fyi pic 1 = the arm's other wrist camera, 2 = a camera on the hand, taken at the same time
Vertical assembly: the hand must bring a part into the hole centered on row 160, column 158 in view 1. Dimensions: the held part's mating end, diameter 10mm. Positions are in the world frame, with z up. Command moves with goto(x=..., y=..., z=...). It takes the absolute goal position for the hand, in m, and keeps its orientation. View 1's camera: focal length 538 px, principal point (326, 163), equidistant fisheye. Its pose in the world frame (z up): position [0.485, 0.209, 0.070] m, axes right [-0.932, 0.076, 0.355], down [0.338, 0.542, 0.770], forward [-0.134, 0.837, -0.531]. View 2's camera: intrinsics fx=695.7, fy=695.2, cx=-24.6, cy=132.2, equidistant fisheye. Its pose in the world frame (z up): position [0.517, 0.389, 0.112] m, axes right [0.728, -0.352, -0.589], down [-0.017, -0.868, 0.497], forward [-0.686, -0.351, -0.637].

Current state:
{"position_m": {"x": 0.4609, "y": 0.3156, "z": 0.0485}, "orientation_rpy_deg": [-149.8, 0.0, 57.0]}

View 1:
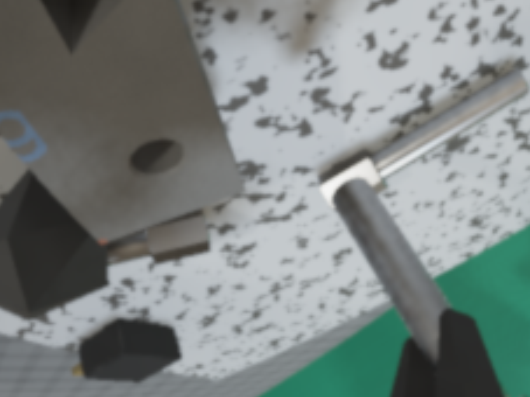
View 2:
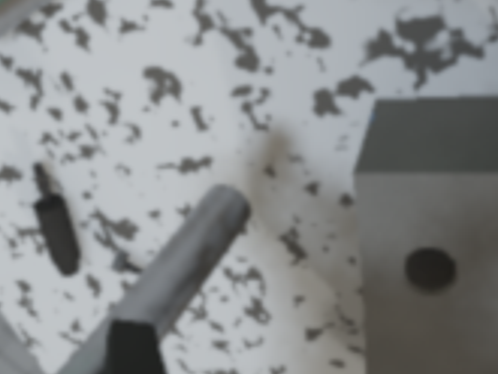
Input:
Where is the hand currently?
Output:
{"x": 0.4609, "y": 0.3156, "z": 0.0485}

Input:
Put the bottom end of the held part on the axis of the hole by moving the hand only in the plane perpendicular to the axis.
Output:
goto(x=0.4977, y=0.2937, z=0.0485)

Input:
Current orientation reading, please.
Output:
[-149.8, 0.0, 57.0]
